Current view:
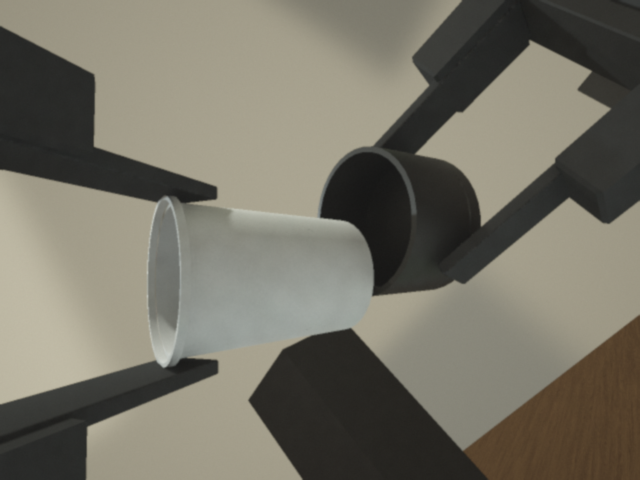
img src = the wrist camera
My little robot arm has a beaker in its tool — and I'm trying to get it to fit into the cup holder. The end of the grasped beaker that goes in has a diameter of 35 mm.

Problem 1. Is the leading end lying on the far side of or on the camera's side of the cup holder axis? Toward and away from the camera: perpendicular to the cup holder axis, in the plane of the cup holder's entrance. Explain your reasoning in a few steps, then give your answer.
Leading end at (338, 274), cup holder at (358, 222)
Gap along the axis ≈ 0.8 mm
Pushed straight in, it lands at (340, 274)
Its miss has a component of 19.2 px away from the camera
Scale that way ≈ 1.99 px/mm
Offset = 19.2 / 1.99 = 9.6 mm
Answer: far side
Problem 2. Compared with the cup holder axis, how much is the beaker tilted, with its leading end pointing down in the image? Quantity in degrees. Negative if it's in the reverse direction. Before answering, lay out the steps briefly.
Leading end at (338, 274)
50 mm back along its center line: (179, 279)
If it were straight, that would be at (180, 283)
The difference has a component of 4.2 px up in the image
At about 3.94 px/mm, that's 4.2 / 3.94 = 1.1 mm
Its rear end leans asin(1.1 / 50) = 1° that way, so its leading end points down in the image
Answer: 1
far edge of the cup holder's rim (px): (319, 226)
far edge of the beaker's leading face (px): (310, 272)
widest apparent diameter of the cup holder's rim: 140 px
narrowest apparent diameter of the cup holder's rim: 91 px
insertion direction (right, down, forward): [0.82, 0.00, 0.57]
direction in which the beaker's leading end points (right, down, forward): [0.84, 0.02, 0.54]
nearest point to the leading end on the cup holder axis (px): (356, 221)
